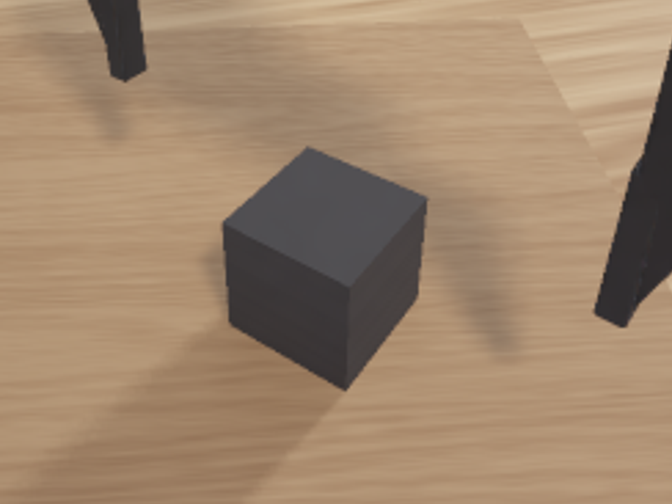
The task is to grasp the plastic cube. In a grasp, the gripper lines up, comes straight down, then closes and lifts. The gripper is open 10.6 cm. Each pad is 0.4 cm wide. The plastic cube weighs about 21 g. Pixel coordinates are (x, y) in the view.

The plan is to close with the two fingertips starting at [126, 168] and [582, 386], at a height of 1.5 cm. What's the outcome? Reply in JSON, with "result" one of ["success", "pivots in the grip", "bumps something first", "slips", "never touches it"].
{"result": "success"}
